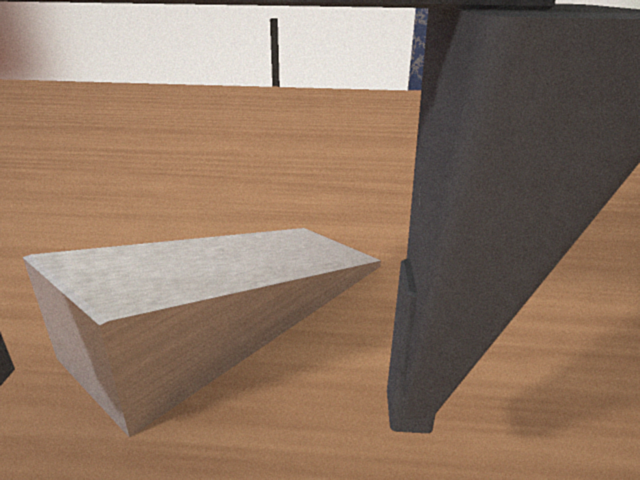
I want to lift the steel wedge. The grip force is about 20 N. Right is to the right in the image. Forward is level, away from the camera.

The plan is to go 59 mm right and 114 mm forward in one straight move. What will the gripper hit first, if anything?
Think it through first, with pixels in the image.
Path of the gripper's tip: [190, 398] to [396, 189]
Height above the table: 27 mm to 27 mm
After 15 mm, a finger hits the steel wedge at [65, 295].
Answer: The steel wedge
